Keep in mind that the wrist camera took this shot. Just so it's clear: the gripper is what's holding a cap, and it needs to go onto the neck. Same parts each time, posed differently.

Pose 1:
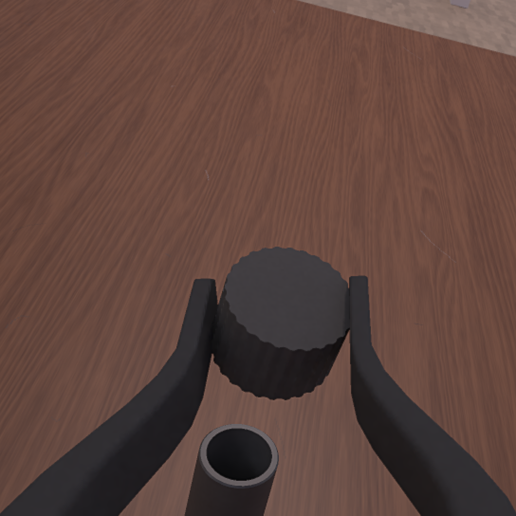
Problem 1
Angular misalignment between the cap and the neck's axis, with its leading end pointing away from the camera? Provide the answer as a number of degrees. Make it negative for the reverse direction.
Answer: 10

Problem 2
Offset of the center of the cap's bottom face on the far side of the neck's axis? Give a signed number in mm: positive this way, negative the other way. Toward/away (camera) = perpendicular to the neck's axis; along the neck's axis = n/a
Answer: 2.1

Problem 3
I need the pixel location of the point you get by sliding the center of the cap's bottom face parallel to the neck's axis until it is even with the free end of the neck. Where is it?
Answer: [246, 445]

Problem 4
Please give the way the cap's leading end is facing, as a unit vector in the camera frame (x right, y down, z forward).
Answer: [-0.32, 0.74, 0.59]

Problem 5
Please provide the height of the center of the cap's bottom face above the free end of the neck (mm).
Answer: 23.5 mm

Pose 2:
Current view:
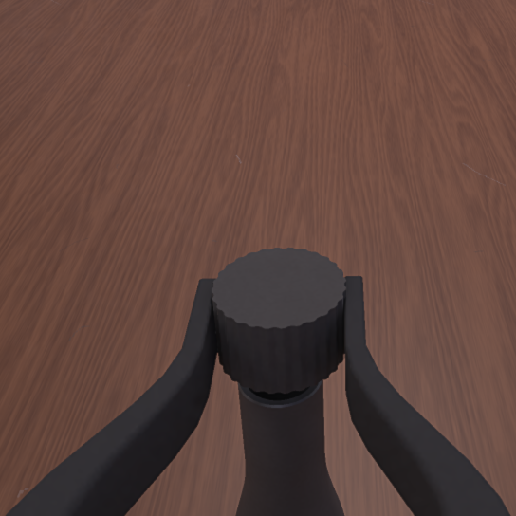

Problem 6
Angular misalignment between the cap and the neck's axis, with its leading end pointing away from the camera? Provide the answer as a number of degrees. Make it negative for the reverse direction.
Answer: 0

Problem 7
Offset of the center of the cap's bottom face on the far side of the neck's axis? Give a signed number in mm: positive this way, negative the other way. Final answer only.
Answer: 0.4

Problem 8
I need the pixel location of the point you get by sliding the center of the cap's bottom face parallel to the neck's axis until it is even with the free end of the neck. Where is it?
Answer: [284, 372]

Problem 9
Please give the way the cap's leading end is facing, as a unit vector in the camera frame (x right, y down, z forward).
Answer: [-0.02, 0.88, 0.48]

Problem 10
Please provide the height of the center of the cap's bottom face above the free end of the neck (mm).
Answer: 5.5 mm

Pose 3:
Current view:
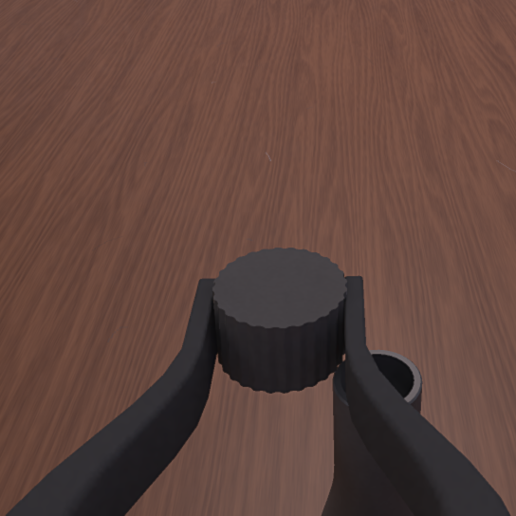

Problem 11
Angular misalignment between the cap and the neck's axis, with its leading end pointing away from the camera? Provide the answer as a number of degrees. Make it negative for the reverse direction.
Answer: 0

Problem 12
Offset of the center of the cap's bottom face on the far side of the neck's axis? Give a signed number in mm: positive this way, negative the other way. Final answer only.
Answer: 7.3

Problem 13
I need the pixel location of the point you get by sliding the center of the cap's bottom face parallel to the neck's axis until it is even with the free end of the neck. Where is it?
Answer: [282, 350]

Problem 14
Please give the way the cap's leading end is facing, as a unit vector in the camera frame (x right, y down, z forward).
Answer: [-0.04, 0.88, 0.48]

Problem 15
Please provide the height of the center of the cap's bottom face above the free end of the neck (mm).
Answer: 0.7 mm

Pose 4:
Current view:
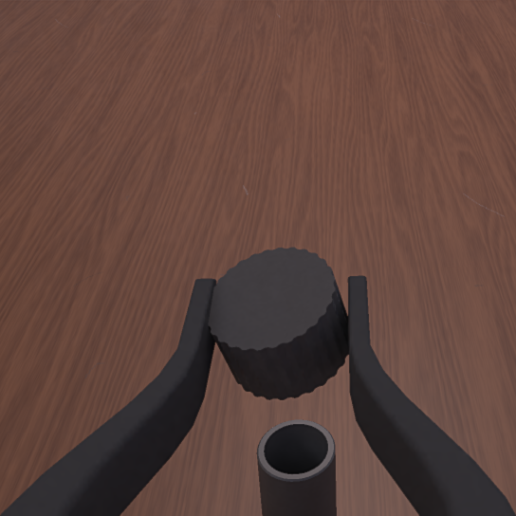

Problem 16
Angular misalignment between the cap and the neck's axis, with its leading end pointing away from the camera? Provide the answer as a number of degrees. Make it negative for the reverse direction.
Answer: 9

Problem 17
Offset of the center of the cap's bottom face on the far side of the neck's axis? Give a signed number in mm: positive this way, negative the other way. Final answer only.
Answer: -0.3

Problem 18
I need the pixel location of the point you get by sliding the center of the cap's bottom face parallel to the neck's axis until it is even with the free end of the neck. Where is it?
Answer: [296, 449]

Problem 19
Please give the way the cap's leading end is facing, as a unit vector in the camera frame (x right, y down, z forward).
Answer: [0.19, 0.76, 0.62]

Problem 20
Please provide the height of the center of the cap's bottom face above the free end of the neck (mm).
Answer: 24.1 mm

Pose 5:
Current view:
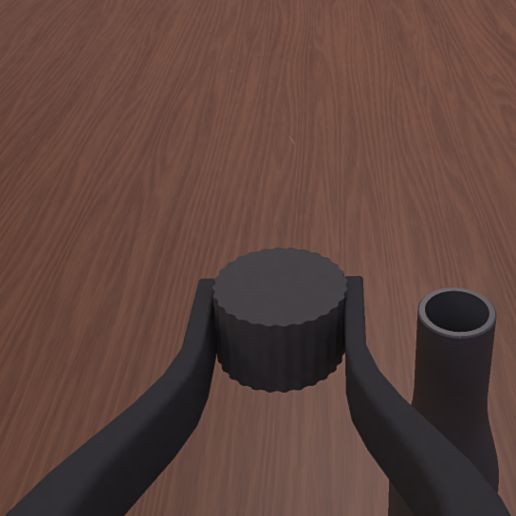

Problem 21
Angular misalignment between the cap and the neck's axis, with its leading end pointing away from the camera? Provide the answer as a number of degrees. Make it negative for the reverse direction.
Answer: -2

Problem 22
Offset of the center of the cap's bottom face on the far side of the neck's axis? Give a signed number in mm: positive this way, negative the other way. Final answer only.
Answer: -12.8

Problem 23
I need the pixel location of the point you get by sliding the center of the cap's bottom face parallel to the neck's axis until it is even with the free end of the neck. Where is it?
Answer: [282, 358]

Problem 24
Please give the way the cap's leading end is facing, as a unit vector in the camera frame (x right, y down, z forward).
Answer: [-0.05, 0.89, 0.46]

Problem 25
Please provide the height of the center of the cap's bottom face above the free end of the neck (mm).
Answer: 2.3 mm

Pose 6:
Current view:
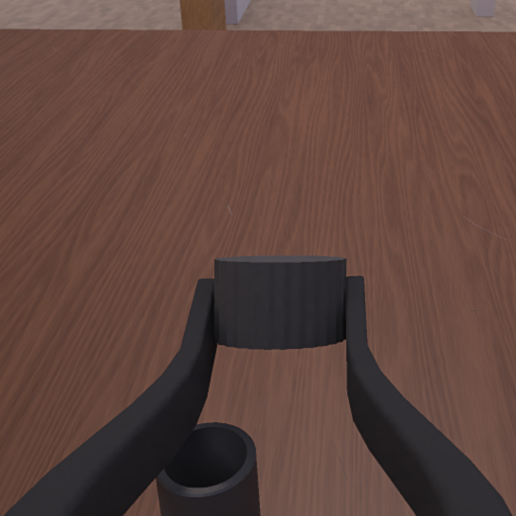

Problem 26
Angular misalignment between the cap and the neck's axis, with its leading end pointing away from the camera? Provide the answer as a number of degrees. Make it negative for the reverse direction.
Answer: -28

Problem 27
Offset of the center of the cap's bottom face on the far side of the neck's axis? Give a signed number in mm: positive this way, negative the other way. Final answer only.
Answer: 15.5

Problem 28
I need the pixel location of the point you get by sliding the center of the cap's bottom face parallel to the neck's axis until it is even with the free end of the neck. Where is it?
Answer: [282, 375]

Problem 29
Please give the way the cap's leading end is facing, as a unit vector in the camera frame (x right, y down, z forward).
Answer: [0.00, 1.00, -0.06]

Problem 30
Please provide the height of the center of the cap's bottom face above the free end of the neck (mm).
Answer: 7.1 mm

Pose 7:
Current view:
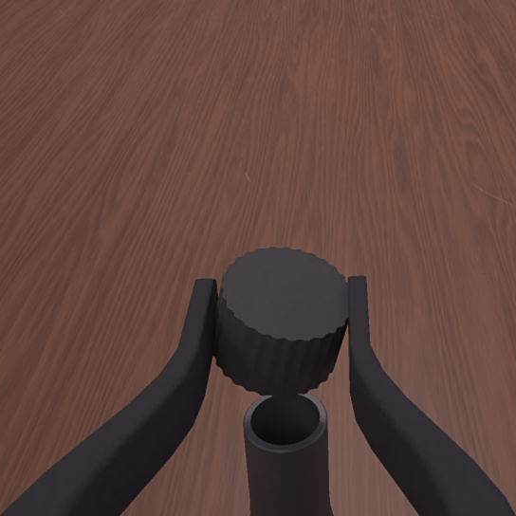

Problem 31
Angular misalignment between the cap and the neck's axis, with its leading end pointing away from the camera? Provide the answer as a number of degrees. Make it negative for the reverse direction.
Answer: 7

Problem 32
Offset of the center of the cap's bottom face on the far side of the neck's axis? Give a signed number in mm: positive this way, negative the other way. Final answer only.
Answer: 3.9

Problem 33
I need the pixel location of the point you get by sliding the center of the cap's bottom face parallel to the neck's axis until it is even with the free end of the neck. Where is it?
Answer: [278, 402]

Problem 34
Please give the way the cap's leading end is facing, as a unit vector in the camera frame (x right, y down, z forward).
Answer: [-0.24, 0.81, 0.53]

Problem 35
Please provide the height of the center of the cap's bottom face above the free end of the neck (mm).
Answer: 12.2 mm

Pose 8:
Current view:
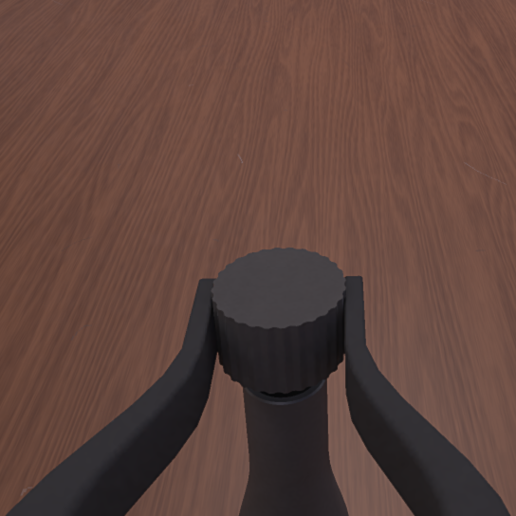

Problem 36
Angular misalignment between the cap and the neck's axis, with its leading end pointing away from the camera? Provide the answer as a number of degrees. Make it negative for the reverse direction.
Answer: 0

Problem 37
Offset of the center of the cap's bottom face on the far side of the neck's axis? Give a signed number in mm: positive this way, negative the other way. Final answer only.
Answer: 0.0

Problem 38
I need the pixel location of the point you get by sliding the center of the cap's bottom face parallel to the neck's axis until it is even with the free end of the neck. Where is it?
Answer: [284, 372]

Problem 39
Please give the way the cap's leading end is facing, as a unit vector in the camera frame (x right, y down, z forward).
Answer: [-0.02, 0.88, 0.48]

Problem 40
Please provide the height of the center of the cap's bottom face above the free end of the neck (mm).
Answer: 5.4 mm
